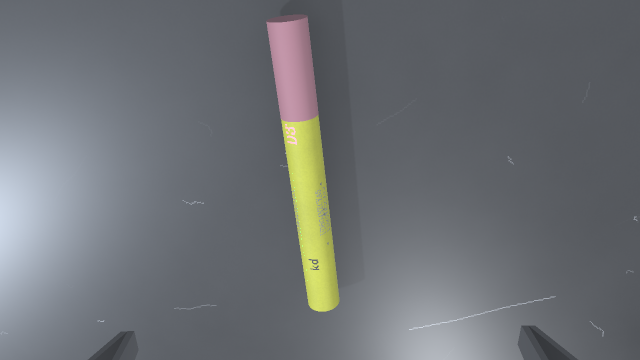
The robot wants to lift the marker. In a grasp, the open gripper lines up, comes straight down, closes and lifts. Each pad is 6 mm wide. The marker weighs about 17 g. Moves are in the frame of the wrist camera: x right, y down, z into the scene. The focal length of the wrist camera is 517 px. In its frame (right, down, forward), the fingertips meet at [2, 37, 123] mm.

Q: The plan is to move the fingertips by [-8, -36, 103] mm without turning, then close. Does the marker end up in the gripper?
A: No.

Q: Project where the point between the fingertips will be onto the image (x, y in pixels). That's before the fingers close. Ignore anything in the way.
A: [305, 184]

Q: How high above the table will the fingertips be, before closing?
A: 15 mm
